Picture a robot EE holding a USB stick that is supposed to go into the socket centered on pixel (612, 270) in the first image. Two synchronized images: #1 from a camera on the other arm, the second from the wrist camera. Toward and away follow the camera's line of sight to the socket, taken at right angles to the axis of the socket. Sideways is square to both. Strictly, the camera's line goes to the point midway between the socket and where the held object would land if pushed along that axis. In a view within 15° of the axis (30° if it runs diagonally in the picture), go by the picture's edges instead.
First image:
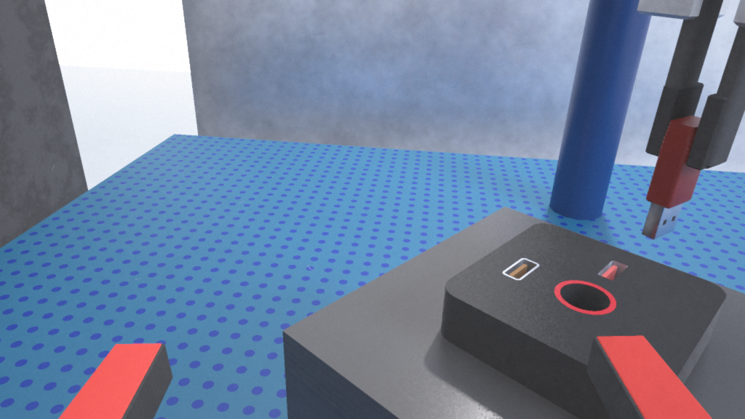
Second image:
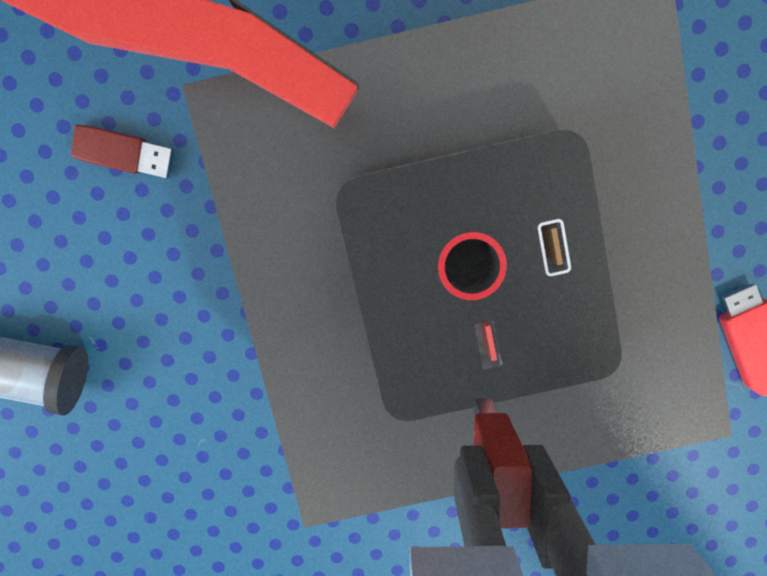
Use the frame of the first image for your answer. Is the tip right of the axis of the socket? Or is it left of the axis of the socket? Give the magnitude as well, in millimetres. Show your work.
Tip at (657, 232), socket at (612, 270)
Gap along the axis ≈ 10.5 mm
Pushed straight in, it lands at (649, 260)
Its miss has a component of 32.3 px right
Scale that way ≈ 3.35 px/mm
Offset = 32.3 / 3.35 = 9.6 mm
=> Right, 9.6 mm
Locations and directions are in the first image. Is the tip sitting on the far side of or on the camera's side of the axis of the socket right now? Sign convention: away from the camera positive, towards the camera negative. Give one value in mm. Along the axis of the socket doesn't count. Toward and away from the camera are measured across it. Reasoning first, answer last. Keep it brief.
The first image: tip at (657, 232), socket at (612, 270)
The second image: tip at (482, 420), socket at (488, 345)
Let g be the gap along the axis, d the offset away from the first image's camera, and s the offset to the right in the first image
s ≈ 9.7 mm
In the first image it looks 15.7 mm out along the axis: 0.88 g + 0.48 d - 0.01 s = 15.7
In the second image it looks 15.6 mm out along the axis: 0.32 g + 0.94 d - 0.09 s = 15.6
Solving: g = 10.3 mm, d = 14.0 mm
=> 14.0
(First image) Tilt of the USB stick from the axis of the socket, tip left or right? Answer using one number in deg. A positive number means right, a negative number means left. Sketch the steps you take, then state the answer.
Tip at (657, 232)
30 mm back along its center line: (684, 147)
If it were straight, that would be at (683, 146)
The difference has a component of 1.5 px right
At about 3.72 px/mm, that's 1.5 / 3.72 = 0.4 mm
Its rear end leans asin(0.4 / 30) = 1° that way, so its tip points left
=> -1
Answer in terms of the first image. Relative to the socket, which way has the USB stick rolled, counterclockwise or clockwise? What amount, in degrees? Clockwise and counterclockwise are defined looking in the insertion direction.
Clockwise, 12°
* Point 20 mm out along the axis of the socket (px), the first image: (627, 215)
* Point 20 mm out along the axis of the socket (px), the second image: (502, 368)
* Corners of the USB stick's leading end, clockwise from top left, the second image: (474, 398), (492, 397), (491, 442), (473, 442)
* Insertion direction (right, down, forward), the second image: [-0.01, -0.20, 0.98]
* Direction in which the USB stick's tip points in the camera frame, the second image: [0.00, -0.21, 0.98]
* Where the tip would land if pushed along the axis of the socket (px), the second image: (476, 405)
